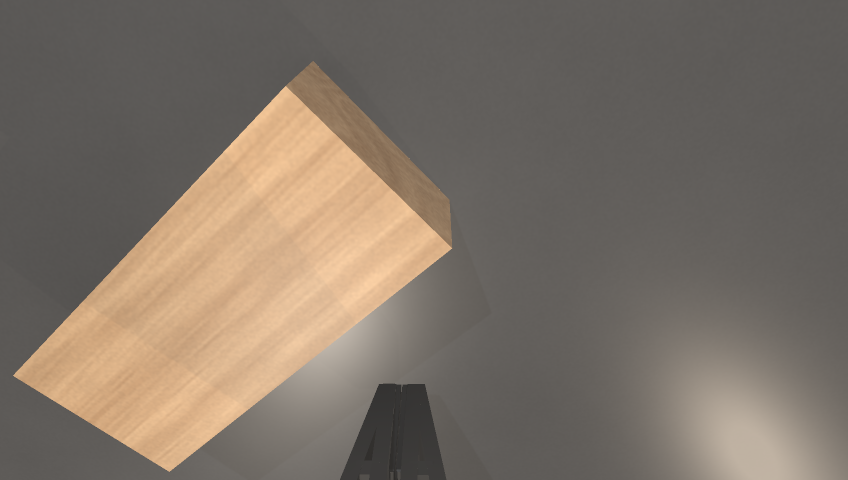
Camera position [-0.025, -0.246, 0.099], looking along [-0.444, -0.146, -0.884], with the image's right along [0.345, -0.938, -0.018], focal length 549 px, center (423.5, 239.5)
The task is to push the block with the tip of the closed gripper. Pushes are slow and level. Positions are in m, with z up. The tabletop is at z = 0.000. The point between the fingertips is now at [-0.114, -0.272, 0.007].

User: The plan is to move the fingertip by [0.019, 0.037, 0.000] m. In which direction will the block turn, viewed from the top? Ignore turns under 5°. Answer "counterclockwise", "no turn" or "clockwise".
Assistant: no turn
